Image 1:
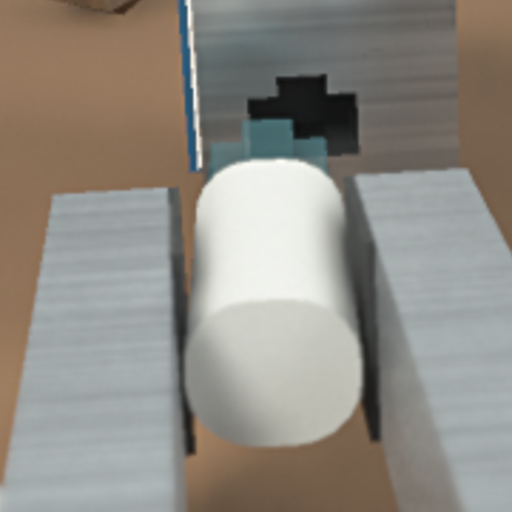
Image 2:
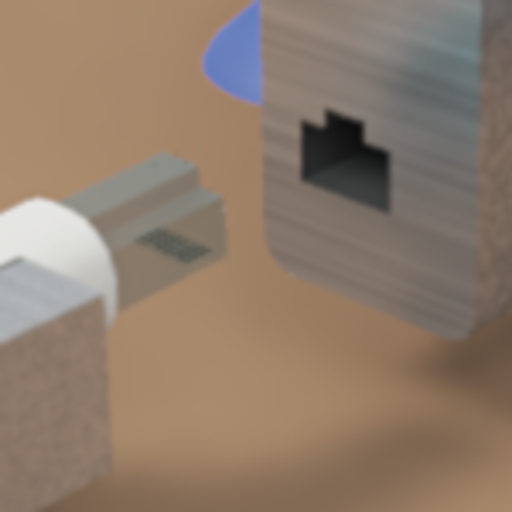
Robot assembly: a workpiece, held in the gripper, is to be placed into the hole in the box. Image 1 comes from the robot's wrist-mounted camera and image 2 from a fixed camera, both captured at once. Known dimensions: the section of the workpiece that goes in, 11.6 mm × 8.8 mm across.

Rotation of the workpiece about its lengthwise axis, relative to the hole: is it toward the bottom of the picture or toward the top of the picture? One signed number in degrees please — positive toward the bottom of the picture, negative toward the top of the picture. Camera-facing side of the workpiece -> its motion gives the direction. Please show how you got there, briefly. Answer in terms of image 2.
Across its leading end, its midline runs from (183, 167) to (190, 246)
Matched to the hole, that would run from (183, 167) to (190, 246)
So it's rolled about 0°
Answer: 0
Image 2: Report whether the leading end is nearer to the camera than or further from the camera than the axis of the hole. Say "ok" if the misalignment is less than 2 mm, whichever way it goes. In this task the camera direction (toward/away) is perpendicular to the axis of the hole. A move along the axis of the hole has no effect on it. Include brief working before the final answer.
Image 2: leading end at (187, 207), hole at (344, 166)
Image 1: leading end at (269, 170), hole at (303, 126)
Let g be the gap along the axis, d the offset away from image 2's camera, and s the offset downward in image 2
s ≈ -3.0 mm
In image 2 it looks 15.7 mm out along the axis: 0.74 g + 0.67 d = 15.7
In image 1 it looks -4.5 mm across the axis (right is positive): -0.92 d + 0.38 s = -4.5
Solving: g = 17.9 mm, d = 3.7 mm
Answer: Further
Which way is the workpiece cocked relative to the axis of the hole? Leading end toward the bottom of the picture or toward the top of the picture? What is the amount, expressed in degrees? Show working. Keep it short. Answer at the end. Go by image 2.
Leading end at (187, 207)
10 mm back along its center line: (110, 245)
If it were straight, that would be at (113, 241)
The difference has a component of 2.2 px toward the bottom of the picture
At about 10.4 px/mm, that's 2.2 / 10.4 = 0.2 mm
Its back end leans asin(0.2 / 10) = 1° that way, so its leading end points toward the top of the picture
Answer: Up, 1°
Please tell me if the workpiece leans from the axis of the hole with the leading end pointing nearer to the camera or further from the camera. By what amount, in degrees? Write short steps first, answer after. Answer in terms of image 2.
If it were straight, the workpiece would be seen about 51° from end-on
It's seen about 55° from end-on
Its back end leans 55 - 51 = 4° further from the camera, so its leading end points nearer to the camera
Answer: Nearer, 4°
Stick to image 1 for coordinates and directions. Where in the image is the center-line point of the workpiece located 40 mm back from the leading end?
(272, 329)
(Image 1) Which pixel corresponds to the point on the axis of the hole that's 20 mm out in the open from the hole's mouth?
(317, 177)
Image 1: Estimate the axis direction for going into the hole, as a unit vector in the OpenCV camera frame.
[-0.08, -0.36, 0.93]
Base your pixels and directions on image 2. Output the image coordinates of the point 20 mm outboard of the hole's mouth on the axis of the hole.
(206, 232)
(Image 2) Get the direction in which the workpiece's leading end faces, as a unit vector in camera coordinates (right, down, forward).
[0.75, -0.36, 0.56]
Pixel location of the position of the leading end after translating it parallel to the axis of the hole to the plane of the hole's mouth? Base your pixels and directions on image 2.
(310, 150)
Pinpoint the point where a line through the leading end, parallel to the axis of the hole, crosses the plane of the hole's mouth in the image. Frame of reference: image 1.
(261, 126)
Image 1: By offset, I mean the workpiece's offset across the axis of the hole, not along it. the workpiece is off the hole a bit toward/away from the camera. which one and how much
toward, 1.2 mm
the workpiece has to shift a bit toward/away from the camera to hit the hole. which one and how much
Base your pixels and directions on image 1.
away, 1.2 mm
